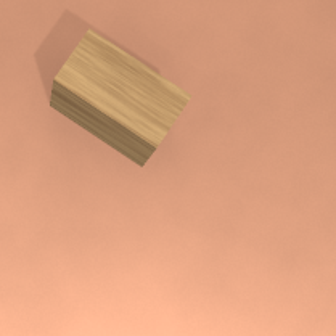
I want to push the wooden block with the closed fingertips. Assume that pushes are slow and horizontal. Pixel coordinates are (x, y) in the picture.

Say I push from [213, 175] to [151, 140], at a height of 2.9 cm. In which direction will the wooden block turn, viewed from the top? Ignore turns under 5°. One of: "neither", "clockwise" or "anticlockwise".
clockwise
